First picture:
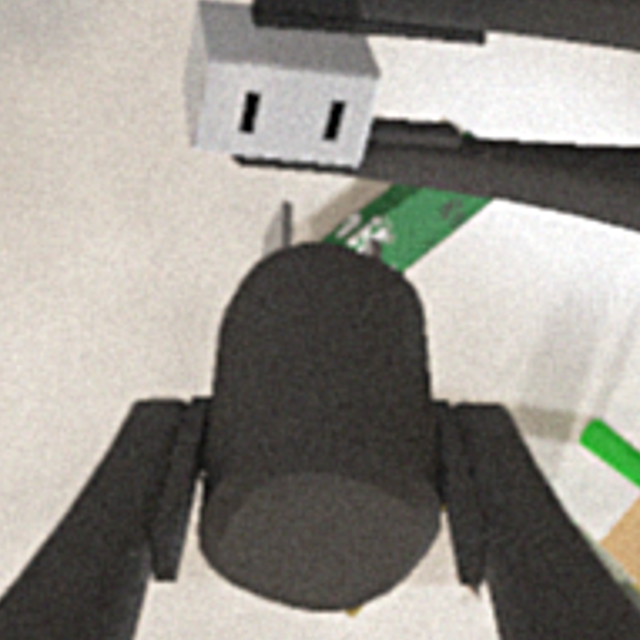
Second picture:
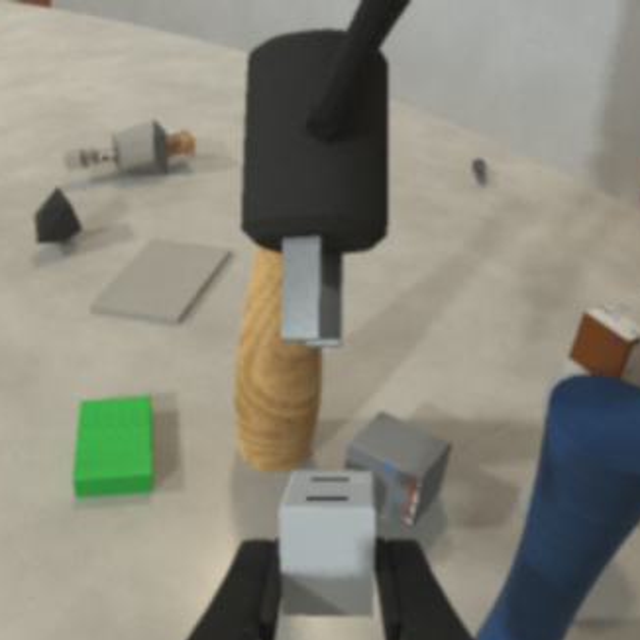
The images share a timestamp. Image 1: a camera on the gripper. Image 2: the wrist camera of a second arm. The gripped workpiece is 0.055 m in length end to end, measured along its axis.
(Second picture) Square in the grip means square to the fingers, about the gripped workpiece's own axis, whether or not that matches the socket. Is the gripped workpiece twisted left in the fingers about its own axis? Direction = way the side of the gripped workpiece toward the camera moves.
Yes

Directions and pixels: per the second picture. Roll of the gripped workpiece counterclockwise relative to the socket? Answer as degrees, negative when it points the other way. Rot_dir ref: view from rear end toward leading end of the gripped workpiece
-14

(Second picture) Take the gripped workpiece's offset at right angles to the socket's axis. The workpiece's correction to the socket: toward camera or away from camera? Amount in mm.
Away from camera, 0.8 mm.

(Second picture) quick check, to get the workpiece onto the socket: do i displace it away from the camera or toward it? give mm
away from the camera, 0.8 mm

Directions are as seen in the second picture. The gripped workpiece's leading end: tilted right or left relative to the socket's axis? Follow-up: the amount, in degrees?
Left, 1°

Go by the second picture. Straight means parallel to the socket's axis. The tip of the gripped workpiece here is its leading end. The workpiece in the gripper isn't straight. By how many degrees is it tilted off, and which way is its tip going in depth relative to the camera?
9°, tip toward the camera

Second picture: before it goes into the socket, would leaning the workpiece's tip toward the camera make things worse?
yes

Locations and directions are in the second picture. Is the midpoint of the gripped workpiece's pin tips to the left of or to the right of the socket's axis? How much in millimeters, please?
Left, 2.6 mm

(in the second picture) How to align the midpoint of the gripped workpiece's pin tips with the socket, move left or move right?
Right
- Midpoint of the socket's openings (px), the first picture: [292, 116]
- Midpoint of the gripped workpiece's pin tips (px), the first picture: [322, 235]
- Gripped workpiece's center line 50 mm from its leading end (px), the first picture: [318, 510]
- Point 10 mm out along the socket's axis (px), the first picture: [301, 153]
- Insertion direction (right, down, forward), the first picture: [-0.14, -0.70, 0.70]
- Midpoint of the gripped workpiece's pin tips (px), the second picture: [312, 344]
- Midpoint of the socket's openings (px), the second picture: [328, 488]
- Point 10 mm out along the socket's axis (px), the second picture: [328, 434]
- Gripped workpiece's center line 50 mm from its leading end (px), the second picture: [318, 77]
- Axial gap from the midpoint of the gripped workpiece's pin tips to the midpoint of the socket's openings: 26.0 mm
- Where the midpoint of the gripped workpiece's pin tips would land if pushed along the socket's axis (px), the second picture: [314, 489]
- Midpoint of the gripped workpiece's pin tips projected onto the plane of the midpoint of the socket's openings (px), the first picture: [295, 132]
